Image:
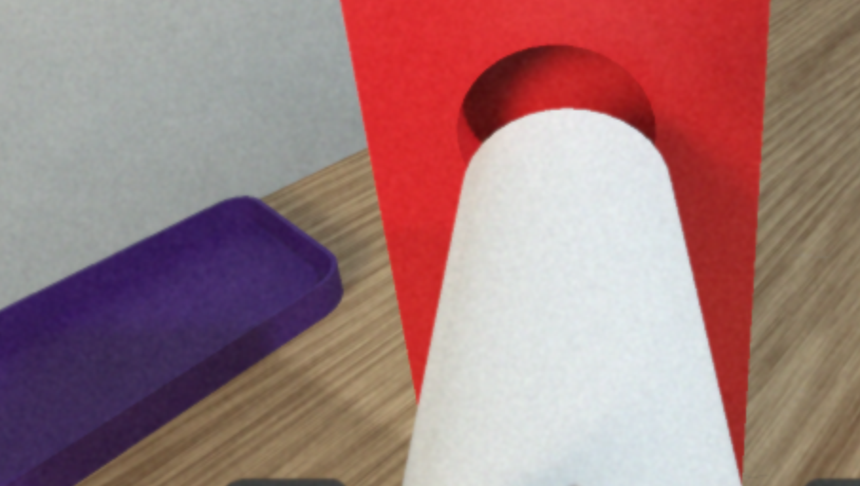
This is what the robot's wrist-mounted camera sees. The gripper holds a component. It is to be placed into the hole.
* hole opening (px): (556, 135)
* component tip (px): (567, 199)
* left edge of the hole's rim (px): (456, 132)
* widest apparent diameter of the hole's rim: 199 px
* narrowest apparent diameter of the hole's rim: 172 px
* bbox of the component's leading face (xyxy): [462, 110, 670, 278]
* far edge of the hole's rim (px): (554, 217)
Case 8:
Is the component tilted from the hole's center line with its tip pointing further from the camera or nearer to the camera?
nearer
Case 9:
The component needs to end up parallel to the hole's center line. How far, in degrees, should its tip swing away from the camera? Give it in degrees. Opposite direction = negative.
2
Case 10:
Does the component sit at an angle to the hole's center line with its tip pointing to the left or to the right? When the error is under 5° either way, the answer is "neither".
neither
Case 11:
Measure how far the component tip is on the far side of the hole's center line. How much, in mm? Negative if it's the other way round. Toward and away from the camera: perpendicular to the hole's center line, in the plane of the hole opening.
2.9
